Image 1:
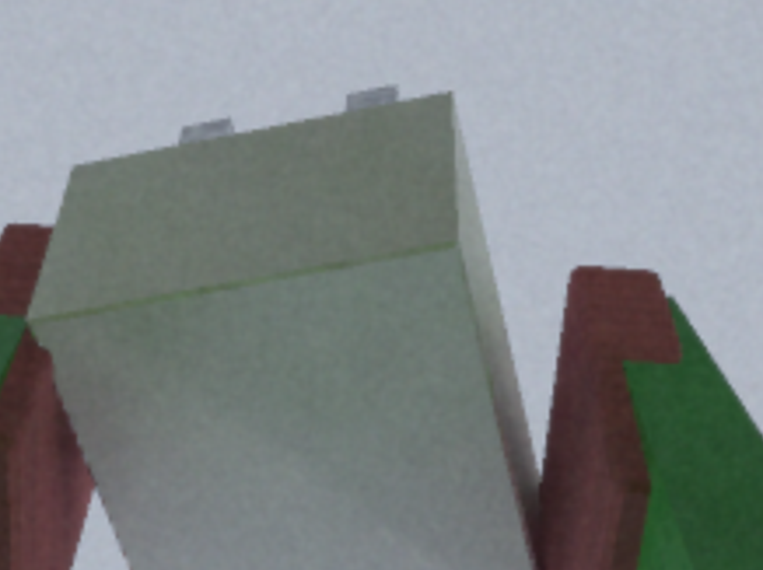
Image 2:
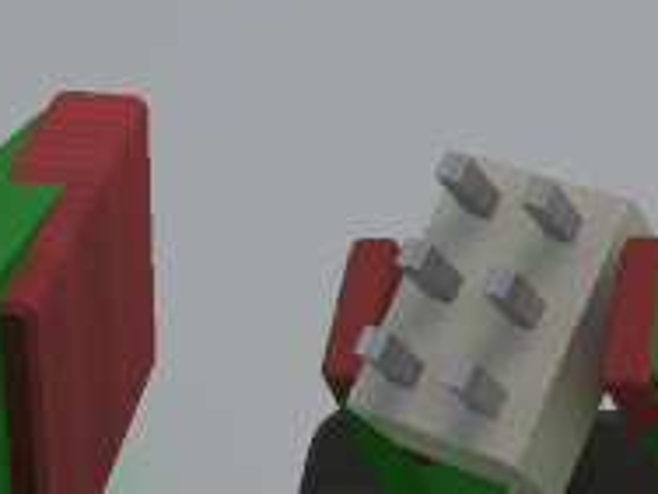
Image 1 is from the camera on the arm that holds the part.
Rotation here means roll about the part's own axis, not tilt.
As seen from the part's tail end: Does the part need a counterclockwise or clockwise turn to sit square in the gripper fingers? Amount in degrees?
clockwise, 17°
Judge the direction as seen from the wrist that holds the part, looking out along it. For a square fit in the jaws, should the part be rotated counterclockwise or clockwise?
clockwise
